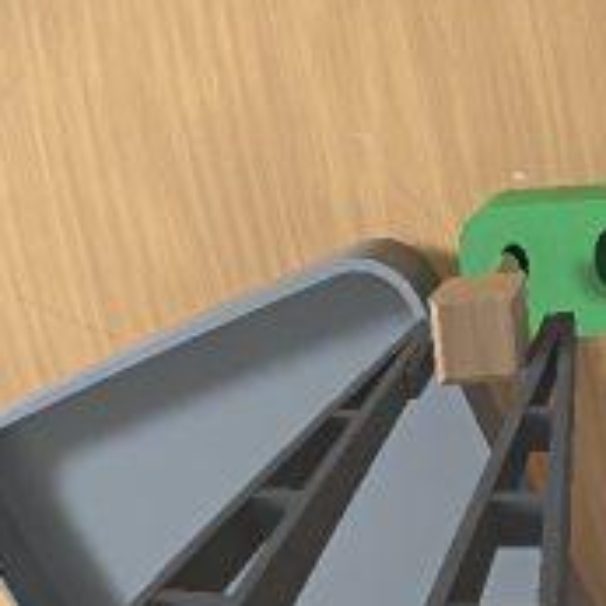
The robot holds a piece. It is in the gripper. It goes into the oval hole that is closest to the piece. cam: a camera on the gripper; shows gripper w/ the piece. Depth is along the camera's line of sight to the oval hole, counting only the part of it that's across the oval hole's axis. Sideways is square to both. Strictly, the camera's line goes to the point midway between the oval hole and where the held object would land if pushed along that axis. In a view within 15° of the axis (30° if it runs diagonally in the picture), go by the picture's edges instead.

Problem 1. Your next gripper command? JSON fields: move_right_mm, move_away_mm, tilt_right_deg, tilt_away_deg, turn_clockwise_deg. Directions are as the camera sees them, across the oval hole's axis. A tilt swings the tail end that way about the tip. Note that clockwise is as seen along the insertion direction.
{"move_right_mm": 0.1, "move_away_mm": 0.1, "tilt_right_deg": -1, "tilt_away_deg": 10, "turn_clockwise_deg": 0}
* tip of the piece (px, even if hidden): (508, 274)
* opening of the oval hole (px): (514, 265)
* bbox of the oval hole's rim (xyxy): [499, 242, 529, 287]
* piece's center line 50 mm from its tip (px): (489, 314)
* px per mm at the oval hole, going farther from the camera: 4.9
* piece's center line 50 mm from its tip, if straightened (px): (457, 363)
